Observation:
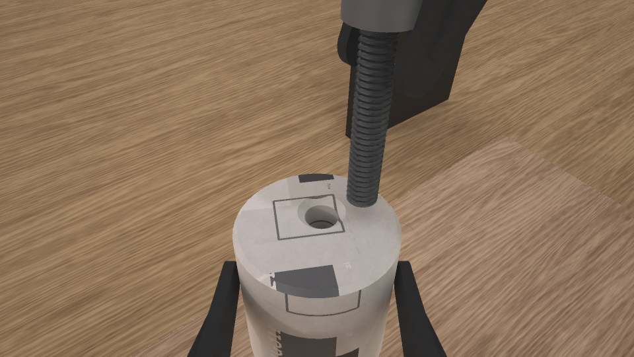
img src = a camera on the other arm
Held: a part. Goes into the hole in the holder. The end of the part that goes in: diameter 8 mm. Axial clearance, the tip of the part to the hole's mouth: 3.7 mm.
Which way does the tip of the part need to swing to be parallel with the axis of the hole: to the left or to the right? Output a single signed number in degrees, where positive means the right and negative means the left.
+1
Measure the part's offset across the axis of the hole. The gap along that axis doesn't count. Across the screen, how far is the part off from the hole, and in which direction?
10 mm to the right
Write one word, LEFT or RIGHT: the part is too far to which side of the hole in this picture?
RIGHT
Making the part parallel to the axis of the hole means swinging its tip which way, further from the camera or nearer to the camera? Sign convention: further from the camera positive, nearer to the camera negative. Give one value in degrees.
+1
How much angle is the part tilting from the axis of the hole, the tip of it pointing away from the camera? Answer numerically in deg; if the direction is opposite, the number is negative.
-1
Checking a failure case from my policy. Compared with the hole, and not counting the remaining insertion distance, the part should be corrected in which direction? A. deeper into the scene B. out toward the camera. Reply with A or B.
B
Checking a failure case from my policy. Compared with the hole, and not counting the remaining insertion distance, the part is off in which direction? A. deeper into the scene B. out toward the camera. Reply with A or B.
A
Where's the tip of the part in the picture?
[361, 197]
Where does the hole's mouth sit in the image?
[321, 211]
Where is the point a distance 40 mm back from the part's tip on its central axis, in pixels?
[379, 39]
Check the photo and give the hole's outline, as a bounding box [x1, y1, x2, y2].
[304, 199, 338, 223]
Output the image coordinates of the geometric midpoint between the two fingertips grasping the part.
[377, 79]
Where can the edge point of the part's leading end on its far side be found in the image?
[361, 187]
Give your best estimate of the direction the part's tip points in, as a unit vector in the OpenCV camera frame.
[-0.02, 0.78, 0.62]
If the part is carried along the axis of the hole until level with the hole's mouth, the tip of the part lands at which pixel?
[360, 208]
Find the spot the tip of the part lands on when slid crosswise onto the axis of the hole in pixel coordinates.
[321, 200]
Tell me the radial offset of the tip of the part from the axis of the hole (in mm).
10 mm
